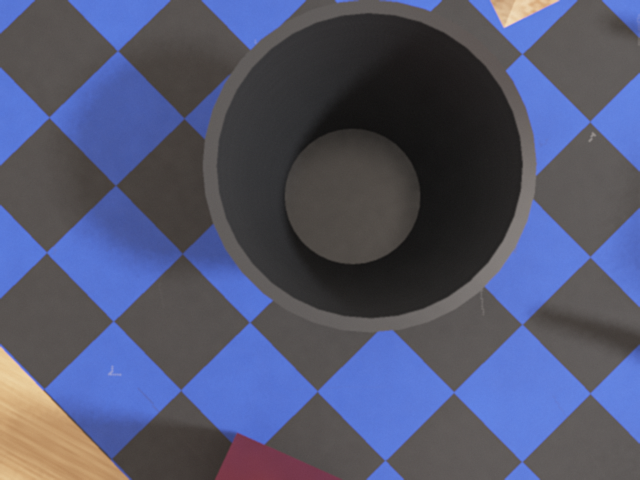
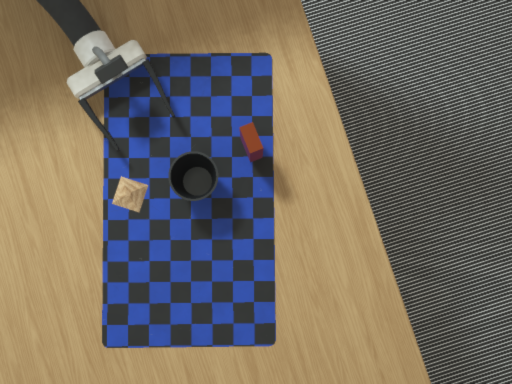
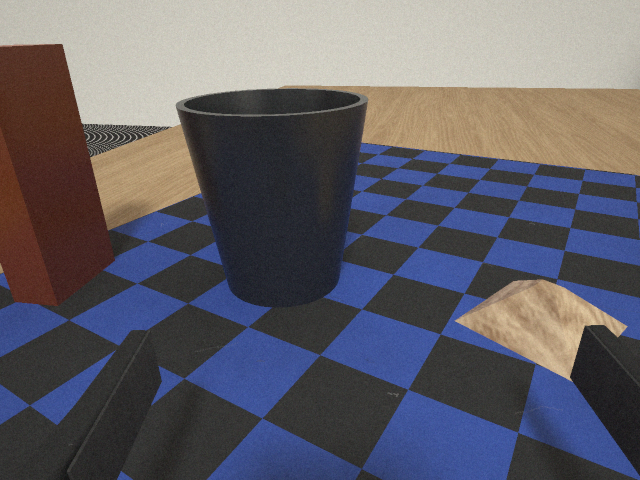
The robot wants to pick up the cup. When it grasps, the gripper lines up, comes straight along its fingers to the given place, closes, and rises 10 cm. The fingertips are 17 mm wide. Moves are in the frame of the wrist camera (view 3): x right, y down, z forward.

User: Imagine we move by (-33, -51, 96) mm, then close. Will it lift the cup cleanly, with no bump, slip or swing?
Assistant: Yes.

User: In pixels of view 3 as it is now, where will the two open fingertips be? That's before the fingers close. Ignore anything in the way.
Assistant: (161, 197) and (389, 194)
